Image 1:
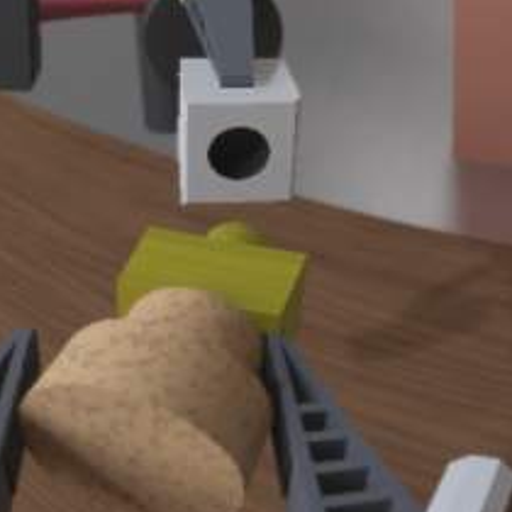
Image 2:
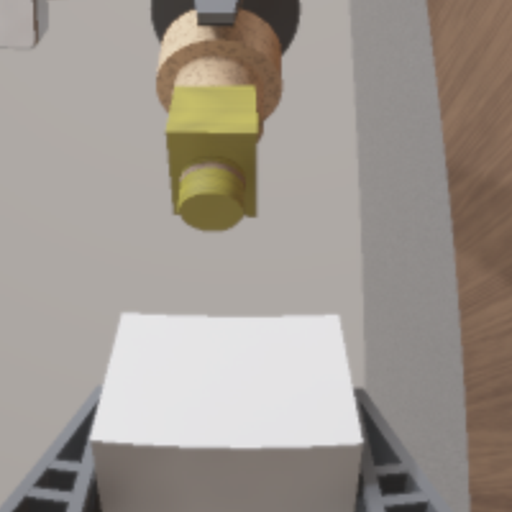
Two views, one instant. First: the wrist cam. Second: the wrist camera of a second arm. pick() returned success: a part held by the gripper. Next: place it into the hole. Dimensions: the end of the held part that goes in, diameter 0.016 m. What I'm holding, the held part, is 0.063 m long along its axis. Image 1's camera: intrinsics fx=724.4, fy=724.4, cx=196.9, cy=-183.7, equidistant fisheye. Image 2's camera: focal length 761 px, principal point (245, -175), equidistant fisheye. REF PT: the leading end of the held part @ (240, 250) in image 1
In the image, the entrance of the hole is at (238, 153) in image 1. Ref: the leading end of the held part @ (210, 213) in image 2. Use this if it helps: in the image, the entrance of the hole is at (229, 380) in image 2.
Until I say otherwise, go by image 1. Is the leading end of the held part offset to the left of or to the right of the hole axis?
left
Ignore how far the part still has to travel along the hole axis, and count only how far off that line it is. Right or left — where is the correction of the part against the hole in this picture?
Right
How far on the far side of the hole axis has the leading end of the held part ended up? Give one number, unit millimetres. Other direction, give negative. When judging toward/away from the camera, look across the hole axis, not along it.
-6.3
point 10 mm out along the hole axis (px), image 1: (242, 170)
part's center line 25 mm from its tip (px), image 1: (205, 320)
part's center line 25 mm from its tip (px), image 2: (215, 142)
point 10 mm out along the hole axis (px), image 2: (230, 347)
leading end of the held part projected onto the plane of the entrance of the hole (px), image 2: (197, 359)
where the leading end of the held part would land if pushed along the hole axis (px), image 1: (221, 137)
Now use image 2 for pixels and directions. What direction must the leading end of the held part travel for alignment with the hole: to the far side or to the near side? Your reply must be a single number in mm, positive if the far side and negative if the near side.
4.9
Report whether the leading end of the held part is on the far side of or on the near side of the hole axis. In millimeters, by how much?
4.9 mm to the near side
